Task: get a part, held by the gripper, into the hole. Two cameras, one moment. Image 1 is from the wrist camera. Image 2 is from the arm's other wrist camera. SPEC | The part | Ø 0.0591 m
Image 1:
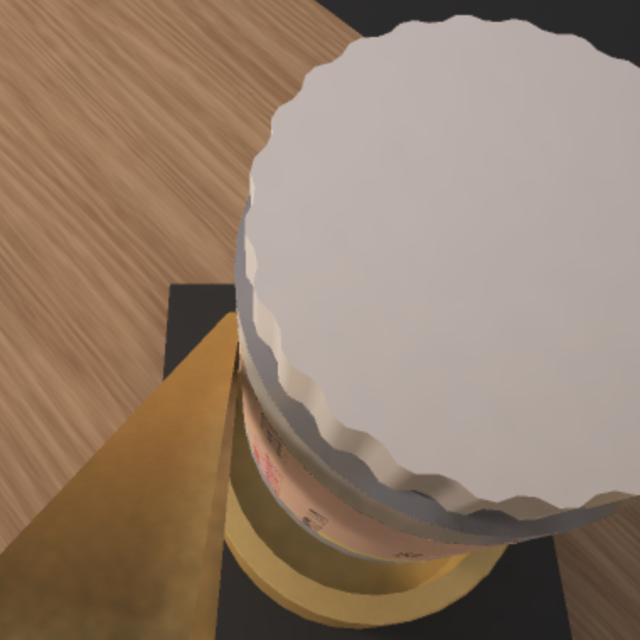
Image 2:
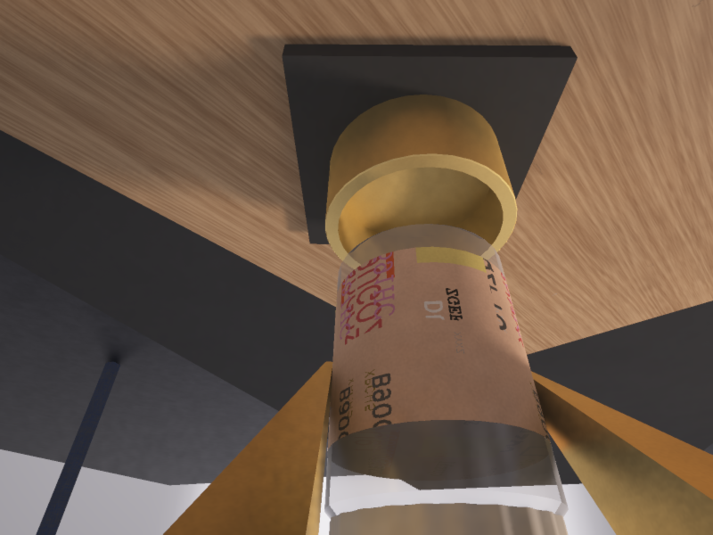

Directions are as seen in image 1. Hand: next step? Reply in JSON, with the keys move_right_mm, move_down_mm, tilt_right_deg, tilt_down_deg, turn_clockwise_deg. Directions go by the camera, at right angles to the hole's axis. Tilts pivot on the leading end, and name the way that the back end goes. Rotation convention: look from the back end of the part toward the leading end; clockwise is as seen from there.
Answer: {"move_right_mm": -1.9, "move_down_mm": 1.1, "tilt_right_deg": 0, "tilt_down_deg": -3, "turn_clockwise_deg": 0}
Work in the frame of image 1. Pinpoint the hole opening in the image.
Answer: x=364, y=431
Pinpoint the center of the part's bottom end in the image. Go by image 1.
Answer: x=385, y=401
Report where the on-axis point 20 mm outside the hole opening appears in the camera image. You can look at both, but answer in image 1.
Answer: x=376, y=408
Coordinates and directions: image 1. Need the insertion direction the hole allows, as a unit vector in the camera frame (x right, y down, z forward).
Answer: [-0.03, 0.56, 0.83]
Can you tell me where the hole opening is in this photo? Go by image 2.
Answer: x=418, y=231
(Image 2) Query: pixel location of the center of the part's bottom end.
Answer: x=417, y=277
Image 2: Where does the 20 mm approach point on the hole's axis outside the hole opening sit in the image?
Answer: x=422, y=271
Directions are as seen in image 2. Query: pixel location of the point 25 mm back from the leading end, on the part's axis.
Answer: x=423, y=336
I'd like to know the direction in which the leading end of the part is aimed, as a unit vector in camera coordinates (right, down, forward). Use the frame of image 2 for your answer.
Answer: [0.02, -0.77, 0.63]
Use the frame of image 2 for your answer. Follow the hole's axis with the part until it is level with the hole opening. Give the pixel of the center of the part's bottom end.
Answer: x=413, y=233
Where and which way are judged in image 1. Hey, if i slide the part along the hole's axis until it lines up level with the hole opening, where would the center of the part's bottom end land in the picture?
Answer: x=372, y=426
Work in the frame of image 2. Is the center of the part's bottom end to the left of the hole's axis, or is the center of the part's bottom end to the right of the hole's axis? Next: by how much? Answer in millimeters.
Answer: 2.1 mm left
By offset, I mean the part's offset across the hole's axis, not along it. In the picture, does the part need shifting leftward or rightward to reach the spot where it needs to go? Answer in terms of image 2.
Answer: It needs shifting rightward.
